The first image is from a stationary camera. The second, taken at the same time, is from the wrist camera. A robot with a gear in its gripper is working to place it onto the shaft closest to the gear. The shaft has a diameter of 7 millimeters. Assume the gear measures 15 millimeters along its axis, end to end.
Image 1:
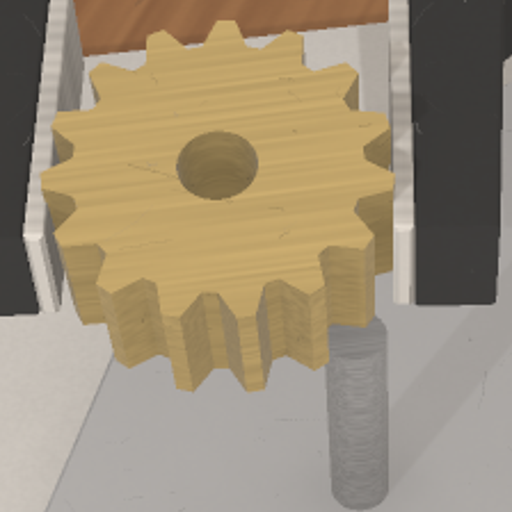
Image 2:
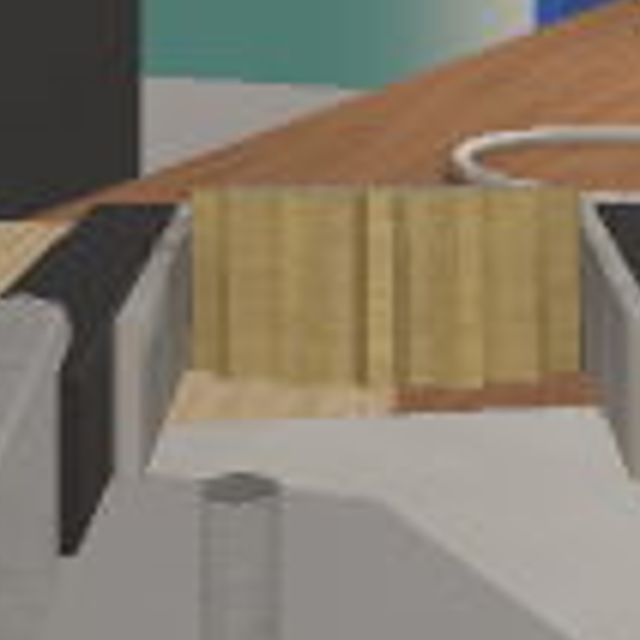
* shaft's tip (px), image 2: (240, 488)
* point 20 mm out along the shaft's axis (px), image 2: (240, 265)
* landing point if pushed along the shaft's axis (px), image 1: (236, 323)
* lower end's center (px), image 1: (228, 247)
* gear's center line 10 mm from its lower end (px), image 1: (221, 193)
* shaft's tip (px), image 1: (355, 334)
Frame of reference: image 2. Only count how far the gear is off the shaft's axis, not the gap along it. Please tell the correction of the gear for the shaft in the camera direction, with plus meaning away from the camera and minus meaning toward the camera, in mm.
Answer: +2.7 mm
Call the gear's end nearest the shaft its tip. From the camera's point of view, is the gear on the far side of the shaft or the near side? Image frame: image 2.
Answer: The near side
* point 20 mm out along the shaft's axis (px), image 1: (351, 205)
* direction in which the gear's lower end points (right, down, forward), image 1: [0.05, 0.37, 0.93]
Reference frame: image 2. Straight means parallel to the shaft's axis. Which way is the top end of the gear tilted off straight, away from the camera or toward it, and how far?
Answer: Away from the camera, 11 degrees
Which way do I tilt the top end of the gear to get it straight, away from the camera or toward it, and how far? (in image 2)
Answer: Toward the camera, 11 degrees
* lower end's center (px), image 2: (387, 361)
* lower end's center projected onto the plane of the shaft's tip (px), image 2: (387, 497)
